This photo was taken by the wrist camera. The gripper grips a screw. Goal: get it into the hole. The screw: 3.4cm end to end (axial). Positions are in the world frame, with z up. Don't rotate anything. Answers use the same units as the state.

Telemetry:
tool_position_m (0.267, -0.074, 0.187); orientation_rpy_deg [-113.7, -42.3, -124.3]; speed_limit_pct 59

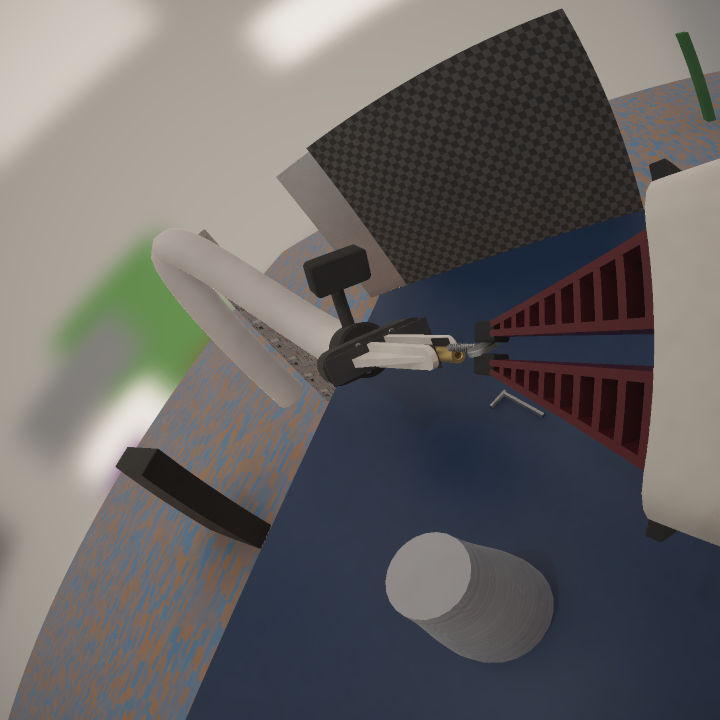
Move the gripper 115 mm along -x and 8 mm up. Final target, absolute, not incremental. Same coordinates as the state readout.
(0.152, -0.074, 0.195)
